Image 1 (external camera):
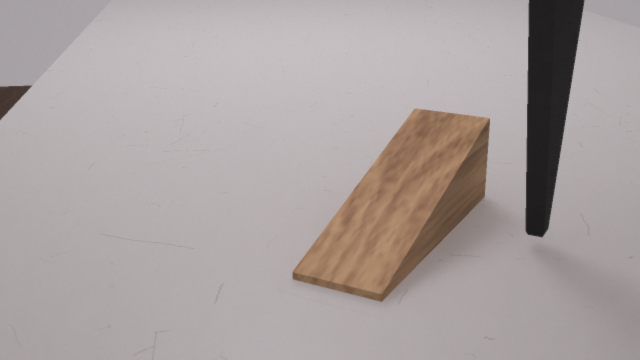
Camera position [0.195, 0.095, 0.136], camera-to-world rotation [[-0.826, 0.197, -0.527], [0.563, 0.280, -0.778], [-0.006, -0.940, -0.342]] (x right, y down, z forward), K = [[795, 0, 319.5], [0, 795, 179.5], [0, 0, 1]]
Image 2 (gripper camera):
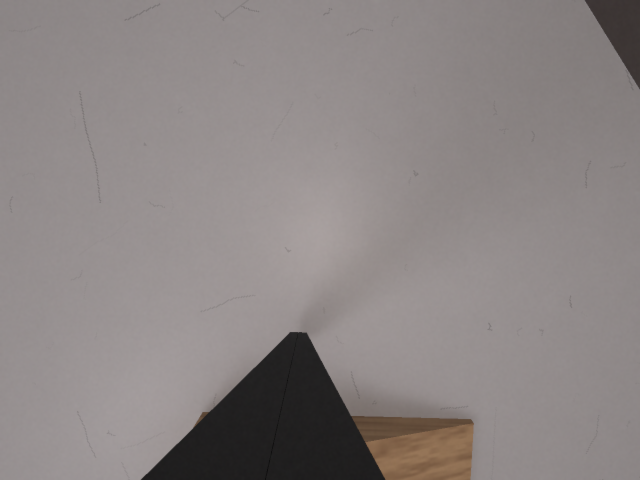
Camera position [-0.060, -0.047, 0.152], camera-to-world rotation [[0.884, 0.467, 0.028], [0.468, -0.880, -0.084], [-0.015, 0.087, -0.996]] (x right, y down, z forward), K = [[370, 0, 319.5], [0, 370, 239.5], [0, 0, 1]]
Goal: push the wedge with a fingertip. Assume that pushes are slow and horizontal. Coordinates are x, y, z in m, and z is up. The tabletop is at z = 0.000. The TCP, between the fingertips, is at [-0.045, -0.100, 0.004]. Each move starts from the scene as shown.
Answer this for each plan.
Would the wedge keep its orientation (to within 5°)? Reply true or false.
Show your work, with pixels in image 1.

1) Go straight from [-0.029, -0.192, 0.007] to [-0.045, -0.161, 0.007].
Center of mass: [415, 191]
Path: [369, 173] to [437, 185]
Looking along the push, its line passes 0.027 m left of the center of mass.
Pushing on the left turns it clockwise.
Answer: false

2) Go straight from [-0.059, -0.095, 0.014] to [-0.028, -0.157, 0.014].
Center of mass: [415, 191]
Path: [572, 208] to [414, 180]
Looking along the push, its line passes 0.010 m right of the center of mass.
Pushing on the right turns it counterclockwise.
Answer: false
